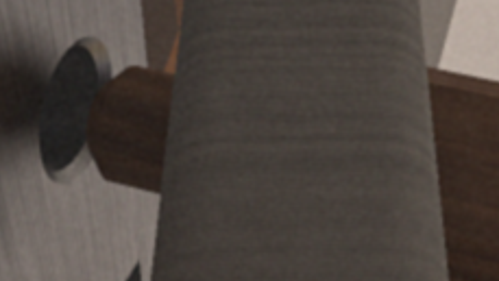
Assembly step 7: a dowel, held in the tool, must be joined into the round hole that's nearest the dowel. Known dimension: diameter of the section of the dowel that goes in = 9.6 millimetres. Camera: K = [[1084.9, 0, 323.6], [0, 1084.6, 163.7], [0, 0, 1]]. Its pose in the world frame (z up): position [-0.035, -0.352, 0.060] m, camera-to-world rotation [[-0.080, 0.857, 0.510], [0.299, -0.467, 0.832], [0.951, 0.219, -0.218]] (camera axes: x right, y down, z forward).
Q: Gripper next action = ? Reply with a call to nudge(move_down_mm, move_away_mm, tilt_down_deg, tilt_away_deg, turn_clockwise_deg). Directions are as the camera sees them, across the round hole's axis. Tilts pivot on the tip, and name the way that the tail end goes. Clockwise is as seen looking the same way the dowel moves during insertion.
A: nudge(-0.2, 0.1, 0, 0, 0)
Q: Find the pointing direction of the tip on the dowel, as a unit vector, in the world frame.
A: [0.00, 0.00, -1.00]
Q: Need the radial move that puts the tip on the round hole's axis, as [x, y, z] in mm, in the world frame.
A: [-0.1, 0.2, 0.0]
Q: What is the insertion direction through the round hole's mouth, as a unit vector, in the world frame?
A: [0.00, 0.00, -1.00]
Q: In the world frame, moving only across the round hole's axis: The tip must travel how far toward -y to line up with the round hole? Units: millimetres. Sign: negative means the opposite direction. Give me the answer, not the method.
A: 0
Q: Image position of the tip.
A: [104, 119]
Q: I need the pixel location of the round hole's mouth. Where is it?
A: [77, 110]
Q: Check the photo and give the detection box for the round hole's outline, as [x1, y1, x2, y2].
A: [44, 47, 107, 173]
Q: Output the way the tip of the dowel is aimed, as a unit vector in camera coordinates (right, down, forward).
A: [-0.95, -0.22, 0.22]
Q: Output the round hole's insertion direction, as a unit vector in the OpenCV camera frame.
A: [-0.95, -0.22, 0.22]
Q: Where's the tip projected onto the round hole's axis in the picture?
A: [105, 117]
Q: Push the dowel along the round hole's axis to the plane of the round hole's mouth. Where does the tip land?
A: [76, 112]
